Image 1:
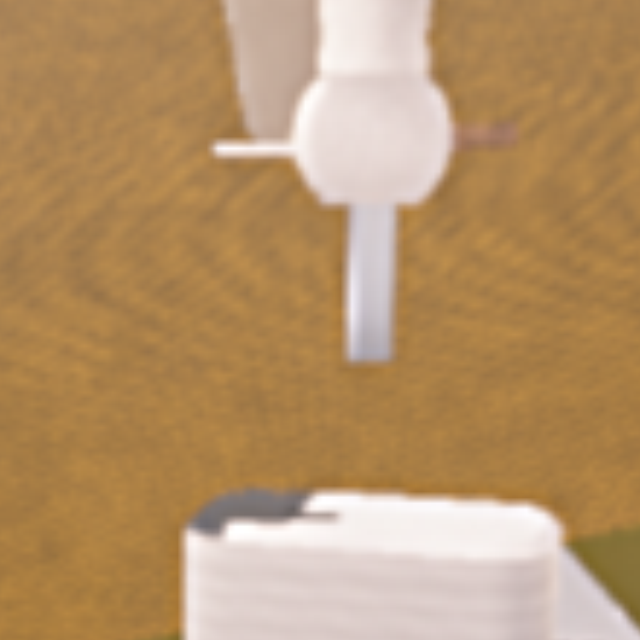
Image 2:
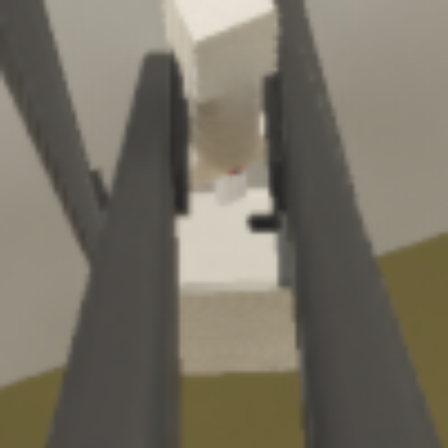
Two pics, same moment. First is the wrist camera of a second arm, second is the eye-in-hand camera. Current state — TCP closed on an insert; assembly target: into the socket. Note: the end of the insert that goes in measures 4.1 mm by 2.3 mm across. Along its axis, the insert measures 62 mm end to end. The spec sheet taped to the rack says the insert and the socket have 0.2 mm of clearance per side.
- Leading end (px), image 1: (369, 359)
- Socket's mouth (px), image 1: (314, 516)
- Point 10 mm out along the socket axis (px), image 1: (316, 402)
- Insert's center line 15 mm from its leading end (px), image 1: (372, 174)
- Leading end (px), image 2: (230, 195)
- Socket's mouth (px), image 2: (264, 222)
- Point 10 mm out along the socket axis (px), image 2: (263, 201)
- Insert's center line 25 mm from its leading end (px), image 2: (226, 129)
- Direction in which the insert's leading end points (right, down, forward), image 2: [0.11, 0.41, 0.91]
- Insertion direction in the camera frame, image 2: [0.11, 0.41, 0.91]
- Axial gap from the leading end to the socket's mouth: 13.8 mm
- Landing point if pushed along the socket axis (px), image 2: (232, 224)
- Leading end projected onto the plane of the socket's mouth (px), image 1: (365, 519)
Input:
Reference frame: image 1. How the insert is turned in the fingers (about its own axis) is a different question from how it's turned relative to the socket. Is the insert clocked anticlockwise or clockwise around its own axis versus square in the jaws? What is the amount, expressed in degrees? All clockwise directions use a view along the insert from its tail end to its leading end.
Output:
Hard to tell from this view: probably between 5.0 degrees clockwise and 34.0 degrees anticlockwise. I'd look again from closer, or from another side.
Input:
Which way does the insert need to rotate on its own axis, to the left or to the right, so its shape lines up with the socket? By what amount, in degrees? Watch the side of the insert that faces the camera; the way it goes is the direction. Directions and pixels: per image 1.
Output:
Hard to tell from this view: somewhere between 33.0 degrees left and 5.0 degrees right. A closer look or another angle would help.
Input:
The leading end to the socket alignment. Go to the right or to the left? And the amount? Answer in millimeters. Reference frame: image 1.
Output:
4.4 mm left
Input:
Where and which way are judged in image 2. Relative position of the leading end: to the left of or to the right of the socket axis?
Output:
Left
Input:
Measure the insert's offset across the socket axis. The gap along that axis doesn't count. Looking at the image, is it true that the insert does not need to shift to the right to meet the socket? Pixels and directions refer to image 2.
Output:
No
